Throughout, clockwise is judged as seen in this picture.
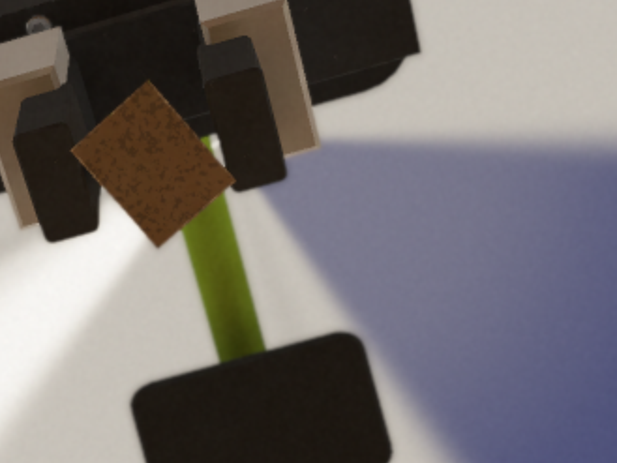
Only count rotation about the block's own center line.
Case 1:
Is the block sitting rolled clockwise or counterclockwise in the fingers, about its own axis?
counterclockwise
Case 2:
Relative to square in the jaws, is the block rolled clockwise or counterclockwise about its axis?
counterclockwise
